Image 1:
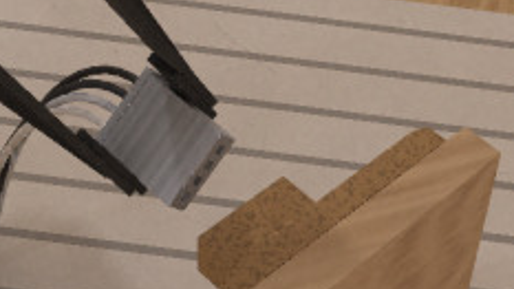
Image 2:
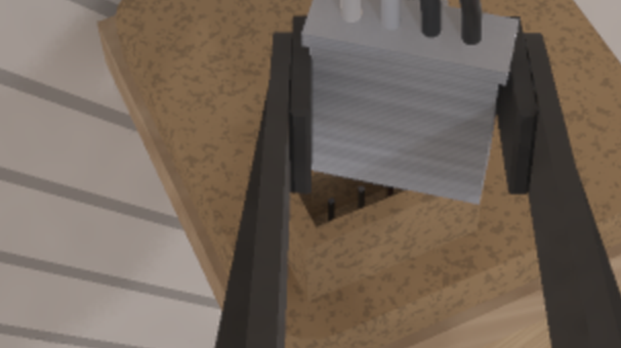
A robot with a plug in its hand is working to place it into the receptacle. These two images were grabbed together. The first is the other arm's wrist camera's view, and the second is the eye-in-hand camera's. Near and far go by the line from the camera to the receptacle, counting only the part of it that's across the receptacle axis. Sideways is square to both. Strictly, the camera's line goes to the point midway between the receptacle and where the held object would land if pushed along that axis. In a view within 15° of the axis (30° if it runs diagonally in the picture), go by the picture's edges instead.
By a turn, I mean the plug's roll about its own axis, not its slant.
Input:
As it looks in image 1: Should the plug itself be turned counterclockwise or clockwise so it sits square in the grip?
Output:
Clockwise

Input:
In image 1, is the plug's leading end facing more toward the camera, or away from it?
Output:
Toward

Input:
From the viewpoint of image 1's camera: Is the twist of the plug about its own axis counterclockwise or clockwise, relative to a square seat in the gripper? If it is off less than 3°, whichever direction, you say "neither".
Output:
Counterclockwise

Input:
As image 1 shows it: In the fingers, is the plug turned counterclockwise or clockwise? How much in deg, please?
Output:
Counterclockwise, 14°

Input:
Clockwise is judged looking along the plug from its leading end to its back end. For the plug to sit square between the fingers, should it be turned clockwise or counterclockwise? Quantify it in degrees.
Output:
Clockwise, 14°
